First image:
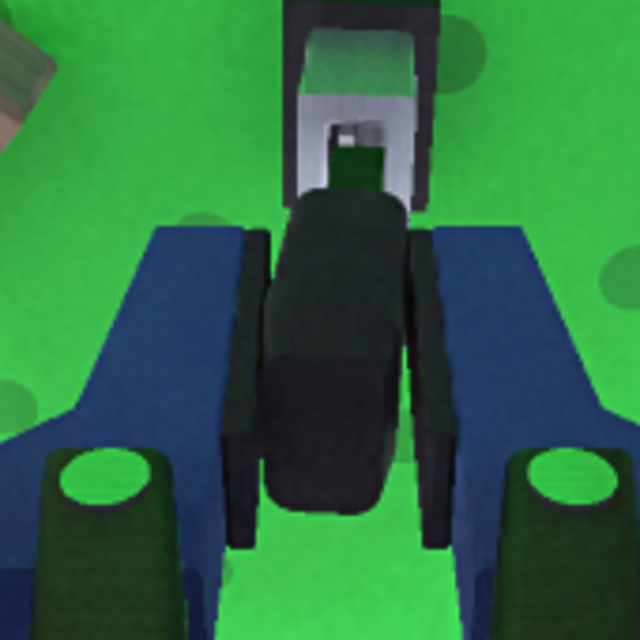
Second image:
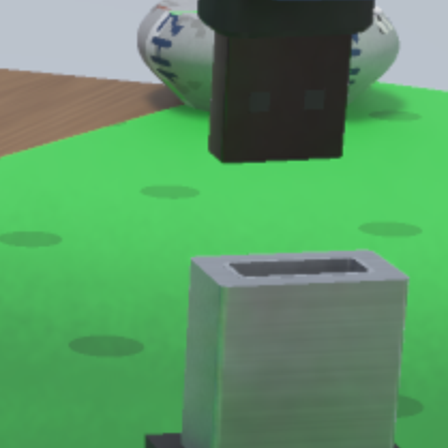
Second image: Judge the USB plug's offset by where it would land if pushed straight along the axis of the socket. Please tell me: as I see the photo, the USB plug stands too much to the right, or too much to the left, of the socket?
Too much to the left

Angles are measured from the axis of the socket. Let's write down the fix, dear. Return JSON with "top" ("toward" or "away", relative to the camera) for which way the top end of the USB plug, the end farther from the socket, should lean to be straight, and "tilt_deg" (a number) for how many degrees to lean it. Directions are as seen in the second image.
{"top": "away", "tilt_deg": 2.9}
